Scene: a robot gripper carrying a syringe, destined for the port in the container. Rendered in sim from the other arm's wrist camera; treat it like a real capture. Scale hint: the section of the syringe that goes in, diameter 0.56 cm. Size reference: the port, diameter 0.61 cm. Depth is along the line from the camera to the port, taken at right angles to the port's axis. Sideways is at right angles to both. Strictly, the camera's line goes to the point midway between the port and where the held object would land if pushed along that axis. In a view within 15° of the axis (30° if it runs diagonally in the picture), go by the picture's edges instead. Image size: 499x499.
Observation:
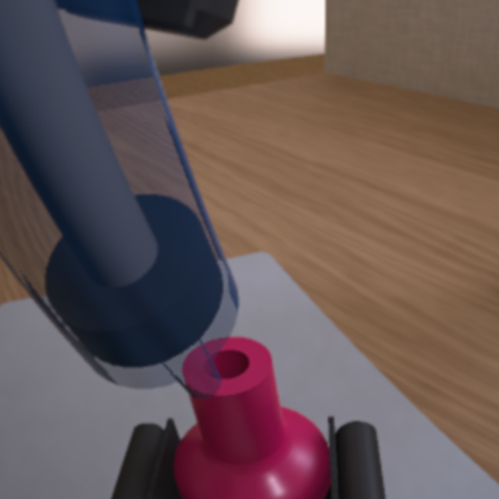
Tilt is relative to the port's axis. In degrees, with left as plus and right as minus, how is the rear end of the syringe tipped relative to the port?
+10°

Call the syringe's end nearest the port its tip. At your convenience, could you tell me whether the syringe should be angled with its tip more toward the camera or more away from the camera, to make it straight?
Toward

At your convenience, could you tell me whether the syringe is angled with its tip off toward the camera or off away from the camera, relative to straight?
Away

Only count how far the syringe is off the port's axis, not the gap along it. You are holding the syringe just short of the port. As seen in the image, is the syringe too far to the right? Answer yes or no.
No

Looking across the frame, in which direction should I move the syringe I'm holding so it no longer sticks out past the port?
To the right.

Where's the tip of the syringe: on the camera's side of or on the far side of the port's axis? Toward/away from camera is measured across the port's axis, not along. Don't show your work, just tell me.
Camera's side

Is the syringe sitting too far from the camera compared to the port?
No
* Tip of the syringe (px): (203, 382)
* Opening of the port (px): (226, 364)
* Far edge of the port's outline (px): (222, 350)
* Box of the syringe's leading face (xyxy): [185, 366, 220, 399]
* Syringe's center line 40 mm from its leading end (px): (44, 109)
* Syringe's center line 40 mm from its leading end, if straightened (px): (138, 38)
